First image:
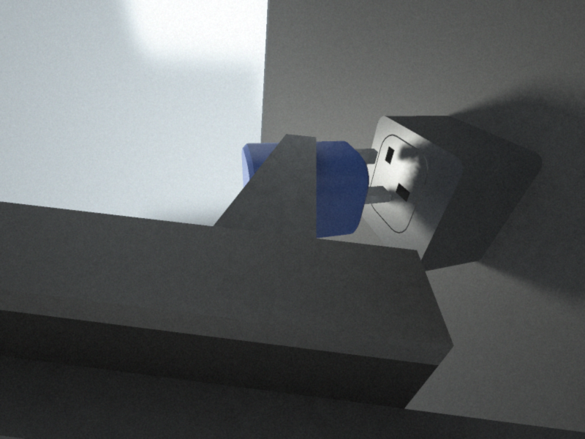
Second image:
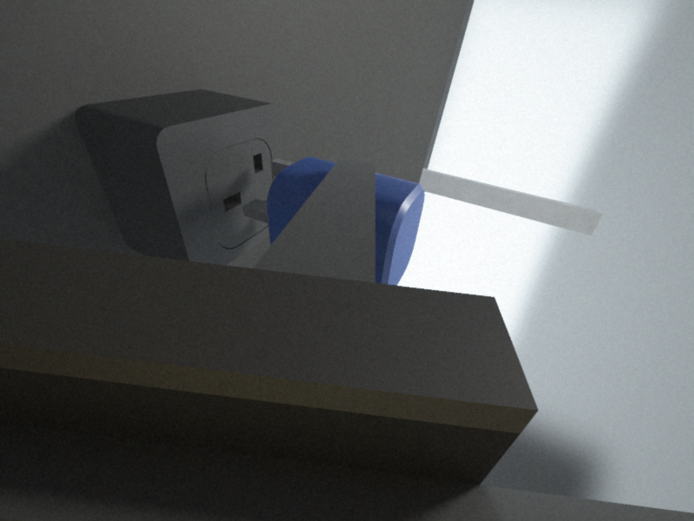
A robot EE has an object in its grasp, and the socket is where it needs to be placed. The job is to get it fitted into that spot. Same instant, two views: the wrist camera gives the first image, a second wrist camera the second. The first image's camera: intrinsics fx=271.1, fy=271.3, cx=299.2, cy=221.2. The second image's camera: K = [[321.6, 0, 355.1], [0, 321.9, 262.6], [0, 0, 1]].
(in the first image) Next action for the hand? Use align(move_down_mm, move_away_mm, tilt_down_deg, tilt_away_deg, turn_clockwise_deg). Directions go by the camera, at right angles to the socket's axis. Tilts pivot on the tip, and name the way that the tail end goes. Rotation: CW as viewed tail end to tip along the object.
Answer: align(0.0, -0.3, 1, -1, 0)
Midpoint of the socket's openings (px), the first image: x=393, y=184
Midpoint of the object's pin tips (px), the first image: x=379, y=185
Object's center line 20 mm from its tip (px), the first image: x=340, y=188
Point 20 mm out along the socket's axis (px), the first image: x=357, y=187
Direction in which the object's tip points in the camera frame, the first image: [0.96, -0.10, 0.26]
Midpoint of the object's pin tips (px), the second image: x=261, y=199
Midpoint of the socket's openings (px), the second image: x=245, y=195
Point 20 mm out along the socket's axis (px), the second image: x=284, y=208
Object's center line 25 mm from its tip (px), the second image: x=313, y=215
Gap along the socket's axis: 8.1 mm
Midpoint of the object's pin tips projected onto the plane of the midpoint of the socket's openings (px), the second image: x=246, y=194
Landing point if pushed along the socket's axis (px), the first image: x=393, y=184
